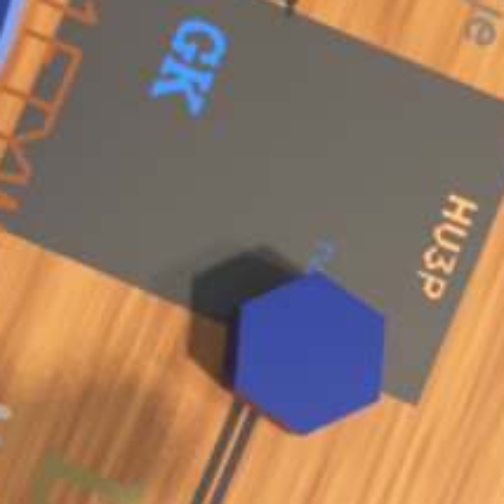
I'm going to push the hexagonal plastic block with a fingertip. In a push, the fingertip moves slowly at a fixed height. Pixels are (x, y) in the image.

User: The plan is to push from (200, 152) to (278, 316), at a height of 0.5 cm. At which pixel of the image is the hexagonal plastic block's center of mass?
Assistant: (301, 354)

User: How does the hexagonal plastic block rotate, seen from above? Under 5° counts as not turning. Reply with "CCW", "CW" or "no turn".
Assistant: no turn
